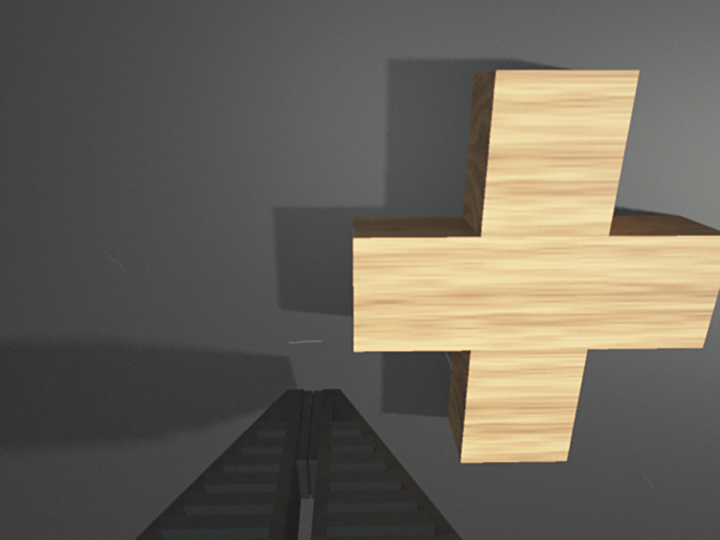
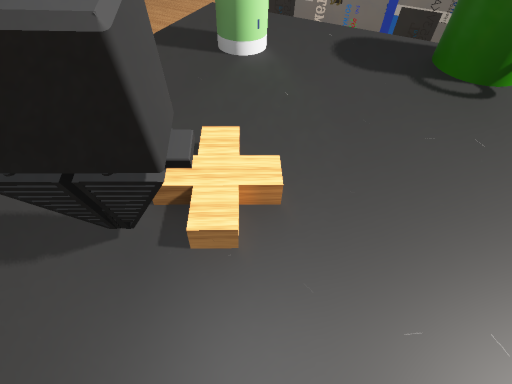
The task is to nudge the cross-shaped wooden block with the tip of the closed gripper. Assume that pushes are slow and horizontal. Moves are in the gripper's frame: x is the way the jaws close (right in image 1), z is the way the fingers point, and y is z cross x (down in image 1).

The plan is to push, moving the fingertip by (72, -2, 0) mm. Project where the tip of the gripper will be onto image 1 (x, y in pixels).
(599, 397)

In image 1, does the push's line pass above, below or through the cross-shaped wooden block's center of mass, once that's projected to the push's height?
Below it

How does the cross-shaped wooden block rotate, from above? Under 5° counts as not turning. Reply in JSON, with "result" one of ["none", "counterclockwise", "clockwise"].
{"result": "counterclockwise"}
